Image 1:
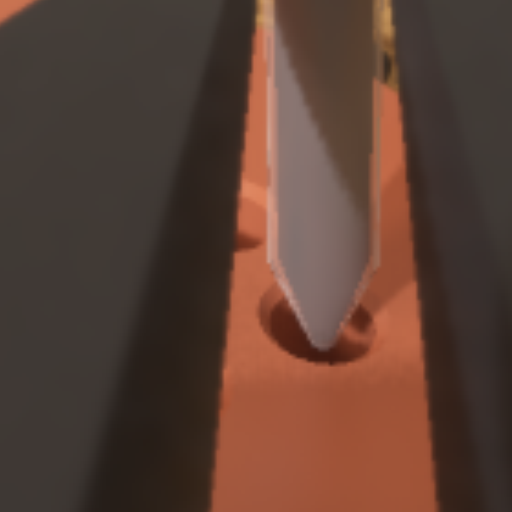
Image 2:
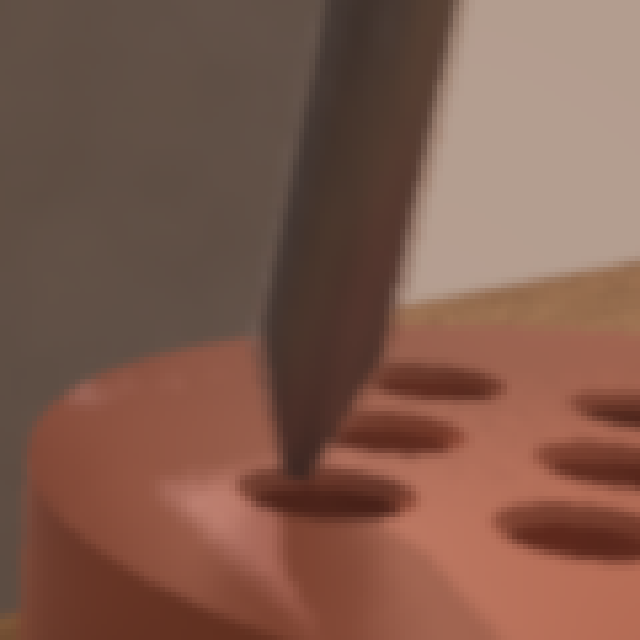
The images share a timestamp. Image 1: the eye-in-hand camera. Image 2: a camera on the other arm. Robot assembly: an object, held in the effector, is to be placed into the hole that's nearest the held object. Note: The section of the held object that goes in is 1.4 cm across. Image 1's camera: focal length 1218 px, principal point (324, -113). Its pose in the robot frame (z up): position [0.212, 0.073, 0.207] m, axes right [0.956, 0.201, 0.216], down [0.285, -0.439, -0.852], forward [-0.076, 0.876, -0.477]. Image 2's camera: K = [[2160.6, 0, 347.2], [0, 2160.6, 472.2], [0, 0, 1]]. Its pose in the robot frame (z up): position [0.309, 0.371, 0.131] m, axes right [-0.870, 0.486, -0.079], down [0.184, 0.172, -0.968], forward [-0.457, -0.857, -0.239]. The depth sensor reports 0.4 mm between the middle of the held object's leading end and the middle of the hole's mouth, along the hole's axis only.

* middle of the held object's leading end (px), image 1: (324, 339)
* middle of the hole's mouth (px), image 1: (324, 315)
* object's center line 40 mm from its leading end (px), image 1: (324, 66)
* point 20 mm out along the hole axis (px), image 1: (342, 192)
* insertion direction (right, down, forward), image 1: [-0.12, 0.92, 0.36]
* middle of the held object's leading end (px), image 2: (295, 474)
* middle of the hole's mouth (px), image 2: (327, 492)
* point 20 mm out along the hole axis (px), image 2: (343, 289)
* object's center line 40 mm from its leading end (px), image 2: (378, 69)
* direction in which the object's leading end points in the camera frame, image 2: [-0.20, 0.95, 0.23]
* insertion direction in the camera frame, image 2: [-0.08, 0.96, 0.28]
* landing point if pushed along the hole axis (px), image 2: (295, 478)
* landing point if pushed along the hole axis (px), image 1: (323, 342)
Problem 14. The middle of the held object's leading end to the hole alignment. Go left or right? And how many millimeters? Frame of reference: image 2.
right, 3.2 mm
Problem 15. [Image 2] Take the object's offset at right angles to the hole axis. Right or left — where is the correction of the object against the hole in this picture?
Right
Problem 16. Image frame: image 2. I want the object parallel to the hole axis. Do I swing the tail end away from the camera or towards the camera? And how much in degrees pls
towards, 3°
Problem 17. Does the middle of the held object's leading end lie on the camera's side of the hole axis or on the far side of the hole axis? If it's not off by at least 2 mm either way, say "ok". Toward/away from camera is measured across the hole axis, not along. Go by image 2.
far side
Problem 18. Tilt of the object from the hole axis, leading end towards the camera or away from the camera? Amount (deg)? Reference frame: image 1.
towards, 2°
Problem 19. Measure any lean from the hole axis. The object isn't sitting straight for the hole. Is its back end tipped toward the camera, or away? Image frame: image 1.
Away
